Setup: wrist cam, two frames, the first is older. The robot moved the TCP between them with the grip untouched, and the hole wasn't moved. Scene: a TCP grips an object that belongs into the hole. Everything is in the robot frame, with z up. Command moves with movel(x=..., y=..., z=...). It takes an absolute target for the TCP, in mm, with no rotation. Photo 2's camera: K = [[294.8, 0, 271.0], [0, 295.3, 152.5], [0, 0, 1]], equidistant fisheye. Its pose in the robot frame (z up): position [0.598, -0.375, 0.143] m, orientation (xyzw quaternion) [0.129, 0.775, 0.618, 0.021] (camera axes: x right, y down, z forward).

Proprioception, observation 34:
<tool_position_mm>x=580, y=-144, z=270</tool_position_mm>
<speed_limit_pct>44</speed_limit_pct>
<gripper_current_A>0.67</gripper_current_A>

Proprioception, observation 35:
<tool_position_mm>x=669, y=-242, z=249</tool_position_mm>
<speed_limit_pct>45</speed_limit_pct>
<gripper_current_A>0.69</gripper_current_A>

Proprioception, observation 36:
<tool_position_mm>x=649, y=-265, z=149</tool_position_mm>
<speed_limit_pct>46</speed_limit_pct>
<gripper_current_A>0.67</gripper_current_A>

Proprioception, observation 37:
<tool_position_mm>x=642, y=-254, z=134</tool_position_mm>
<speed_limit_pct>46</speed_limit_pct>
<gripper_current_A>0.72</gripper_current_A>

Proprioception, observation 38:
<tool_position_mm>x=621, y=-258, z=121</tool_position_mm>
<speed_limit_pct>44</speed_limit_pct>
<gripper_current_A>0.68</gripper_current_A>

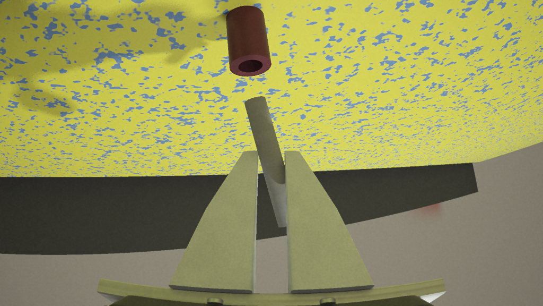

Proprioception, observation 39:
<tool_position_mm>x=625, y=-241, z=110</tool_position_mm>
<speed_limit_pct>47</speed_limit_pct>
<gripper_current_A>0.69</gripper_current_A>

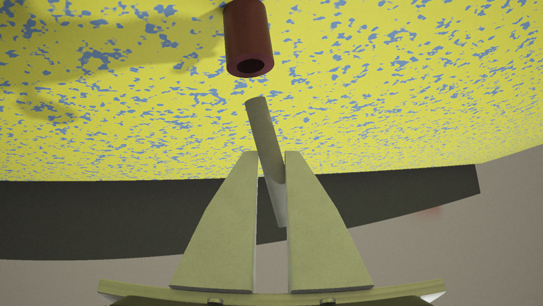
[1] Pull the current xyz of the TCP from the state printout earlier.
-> x=625, y=-241, z=110

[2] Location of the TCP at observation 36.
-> x=649, y=-265, z=149

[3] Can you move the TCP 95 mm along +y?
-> movel(x=625, y=-146, z=110)
